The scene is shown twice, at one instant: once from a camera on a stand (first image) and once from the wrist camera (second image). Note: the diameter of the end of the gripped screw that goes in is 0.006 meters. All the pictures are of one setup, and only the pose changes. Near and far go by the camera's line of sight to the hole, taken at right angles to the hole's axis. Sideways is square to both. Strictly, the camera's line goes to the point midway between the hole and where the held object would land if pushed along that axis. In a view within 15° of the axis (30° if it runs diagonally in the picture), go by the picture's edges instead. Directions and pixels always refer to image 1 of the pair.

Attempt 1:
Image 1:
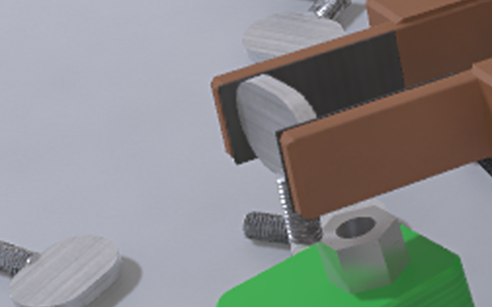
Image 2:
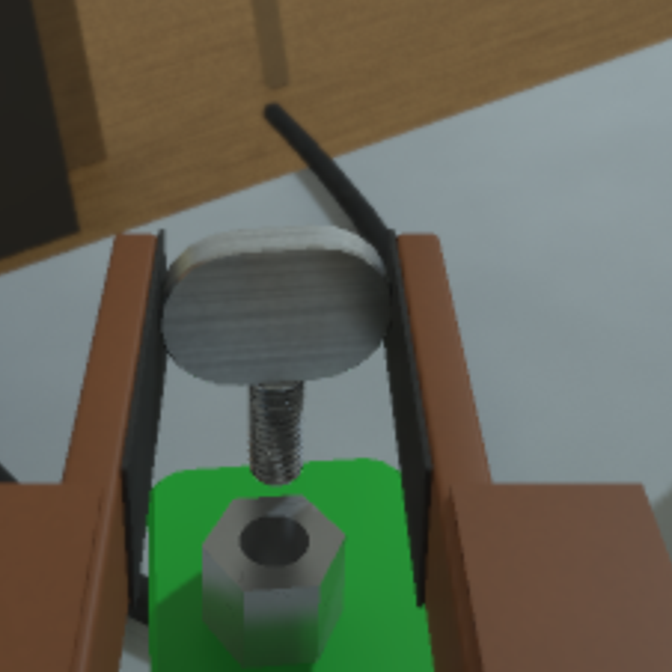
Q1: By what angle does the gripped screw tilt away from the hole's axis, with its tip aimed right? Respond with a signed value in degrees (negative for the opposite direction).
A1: -6
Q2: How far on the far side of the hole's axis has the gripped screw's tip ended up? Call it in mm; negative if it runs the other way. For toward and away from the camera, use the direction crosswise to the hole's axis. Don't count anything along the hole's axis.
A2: -2.4
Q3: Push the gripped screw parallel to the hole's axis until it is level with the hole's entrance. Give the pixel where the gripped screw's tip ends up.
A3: (309, 248)

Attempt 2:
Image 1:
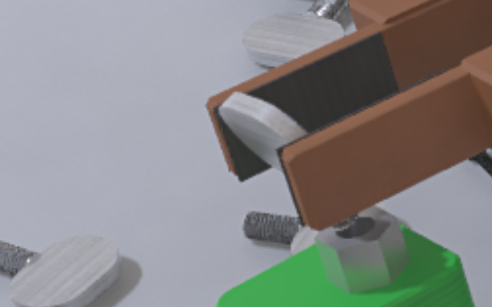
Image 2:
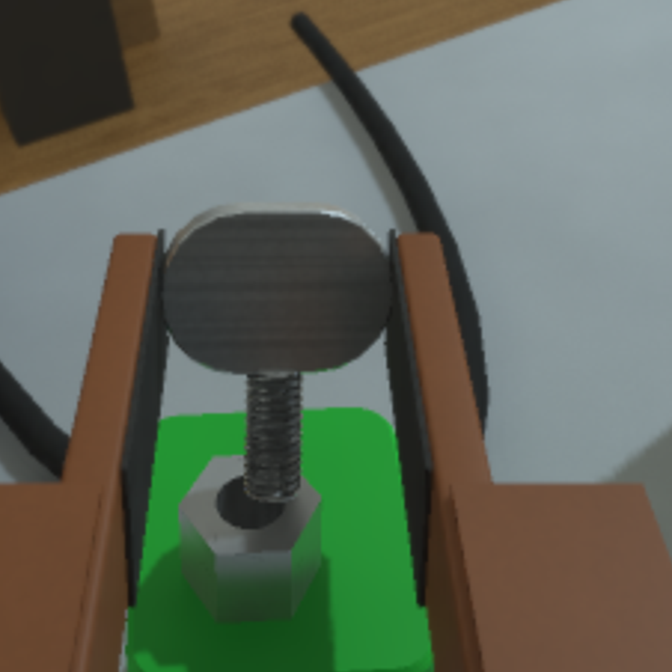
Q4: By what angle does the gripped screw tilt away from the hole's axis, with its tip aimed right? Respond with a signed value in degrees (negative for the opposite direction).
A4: 19
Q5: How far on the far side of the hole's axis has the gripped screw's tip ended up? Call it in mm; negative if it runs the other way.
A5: 1.9
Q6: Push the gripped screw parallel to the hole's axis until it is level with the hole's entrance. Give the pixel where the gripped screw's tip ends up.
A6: (347, 224)

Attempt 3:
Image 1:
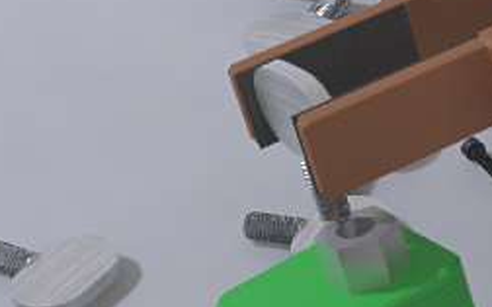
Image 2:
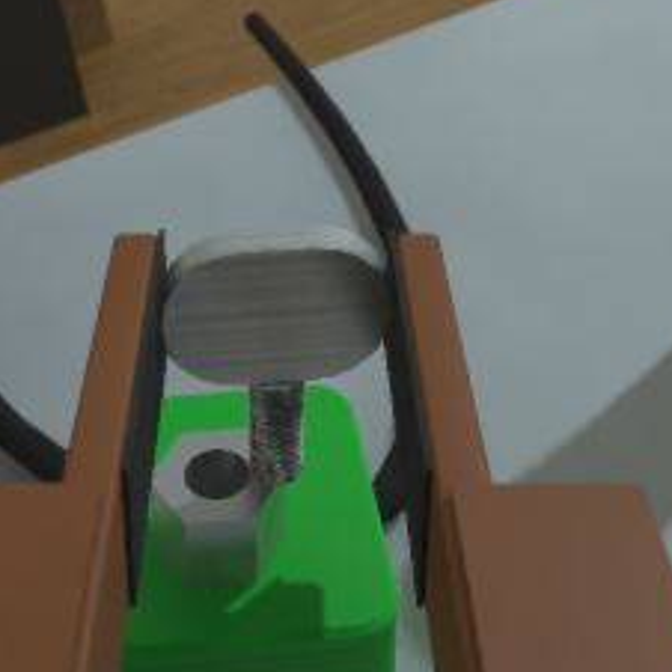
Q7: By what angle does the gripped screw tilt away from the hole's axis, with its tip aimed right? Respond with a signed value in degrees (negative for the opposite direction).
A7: 0
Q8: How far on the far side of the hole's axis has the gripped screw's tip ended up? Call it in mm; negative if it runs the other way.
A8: 5.8
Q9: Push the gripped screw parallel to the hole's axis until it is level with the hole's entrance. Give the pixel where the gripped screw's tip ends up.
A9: (335, 217)

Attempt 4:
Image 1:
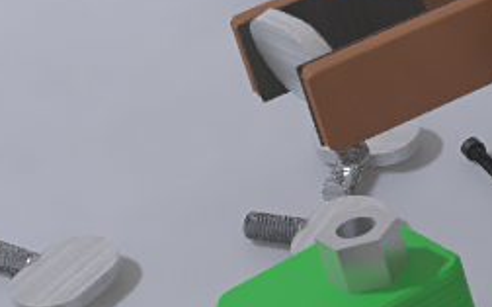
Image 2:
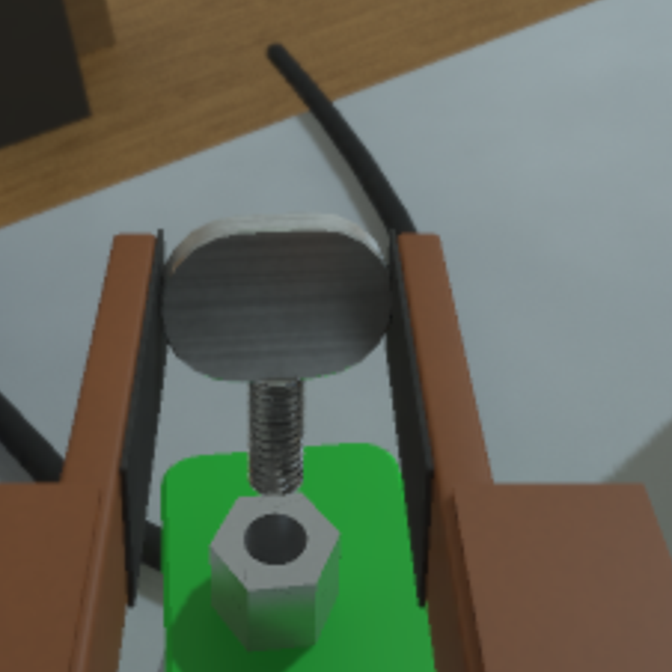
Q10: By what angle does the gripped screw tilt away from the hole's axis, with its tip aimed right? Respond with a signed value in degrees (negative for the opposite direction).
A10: 9
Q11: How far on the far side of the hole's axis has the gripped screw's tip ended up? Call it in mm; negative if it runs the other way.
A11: 1.1
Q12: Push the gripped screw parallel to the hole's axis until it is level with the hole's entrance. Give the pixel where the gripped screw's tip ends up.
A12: (374, 218)
